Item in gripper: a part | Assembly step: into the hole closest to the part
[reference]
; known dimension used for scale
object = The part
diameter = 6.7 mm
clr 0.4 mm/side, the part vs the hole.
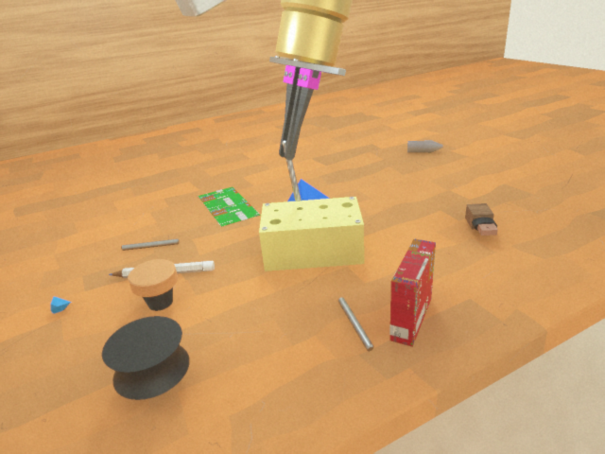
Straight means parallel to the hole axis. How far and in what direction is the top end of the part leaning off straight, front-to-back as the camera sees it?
7° away from the camera
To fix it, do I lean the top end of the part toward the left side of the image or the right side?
Right side
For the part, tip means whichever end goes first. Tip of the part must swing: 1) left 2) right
1
